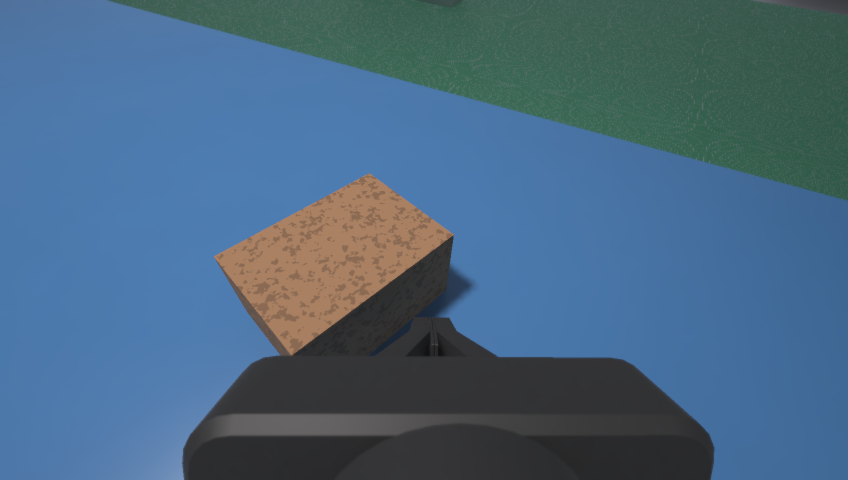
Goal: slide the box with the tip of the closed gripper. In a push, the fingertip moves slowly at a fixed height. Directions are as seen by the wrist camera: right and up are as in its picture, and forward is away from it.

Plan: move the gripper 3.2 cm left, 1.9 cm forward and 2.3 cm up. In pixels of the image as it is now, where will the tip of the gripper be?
[370, 283]

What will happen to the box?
It slides along with almost no turn.
